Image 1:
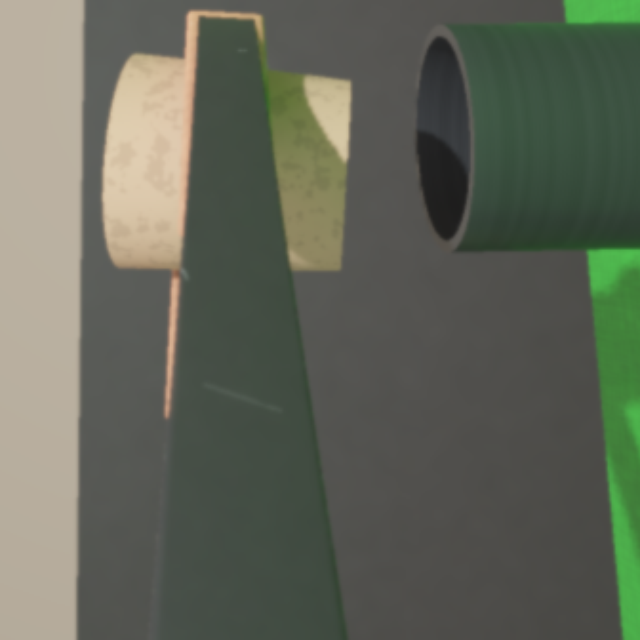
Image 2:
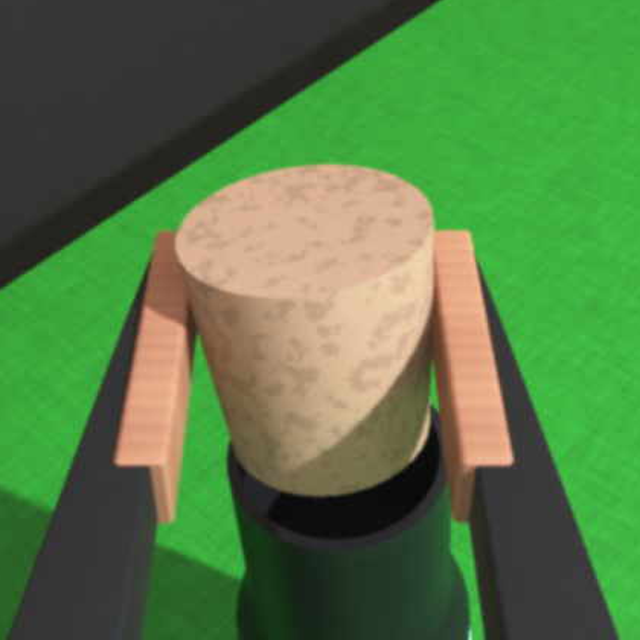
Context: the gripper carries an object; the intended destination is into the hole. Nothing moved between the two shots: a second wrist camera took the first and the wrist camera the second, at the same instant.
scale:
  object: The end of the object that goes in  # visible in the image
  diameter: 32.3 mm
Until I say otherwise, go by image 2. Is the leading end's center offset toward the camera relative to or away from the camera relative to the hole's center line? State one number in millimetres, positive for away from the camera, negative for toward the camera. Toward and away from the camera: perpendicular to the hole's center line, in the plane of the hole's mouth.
-7.9
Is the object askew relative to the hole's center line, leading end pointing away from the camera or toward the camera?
Toward
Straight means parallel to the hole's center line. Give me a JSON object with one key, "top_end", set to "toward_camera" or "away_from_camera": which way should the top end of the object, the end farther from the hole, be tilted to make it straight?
{"top_end": "toward_camera"}
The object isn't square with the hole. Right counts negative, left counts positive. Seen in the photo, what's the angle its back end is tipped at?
2°
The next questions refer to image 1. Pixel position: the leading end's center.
[345, 174]
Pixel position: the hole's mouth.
[440, 137]
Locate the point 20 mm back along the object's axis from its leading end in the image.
[218, 165]
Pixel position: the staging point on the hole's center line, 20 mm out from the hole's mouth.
[318, 139]
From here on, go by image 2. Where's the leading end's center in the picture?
[329, 423]
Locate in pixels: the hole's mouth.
[338, 451]
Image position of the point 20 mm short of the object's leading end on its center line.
[315, 312]
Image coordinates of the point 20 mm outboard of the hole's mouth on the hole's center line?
[330, 367]
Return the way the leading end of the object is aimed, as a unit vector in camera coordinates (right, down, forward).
[0.11, 0.87, 0.48]
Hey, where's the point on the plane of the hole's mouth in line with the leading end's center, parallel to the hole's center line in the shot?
[336, 491]
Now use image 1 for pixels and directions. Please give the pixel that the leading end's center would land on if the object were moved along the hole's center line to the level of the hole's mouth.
[451, 173]
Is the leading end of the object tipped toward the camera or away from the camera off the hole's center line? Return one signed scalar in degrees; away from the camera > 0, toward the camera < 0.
-9
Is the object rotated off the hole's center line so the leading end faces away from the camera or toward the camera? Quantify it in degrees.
Toward, 9°
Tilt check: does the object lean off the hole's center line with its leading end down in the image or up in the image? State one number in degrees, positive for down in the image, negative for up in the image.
5
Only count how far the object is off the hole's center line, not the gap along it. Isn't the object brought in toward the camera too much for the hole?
Yes
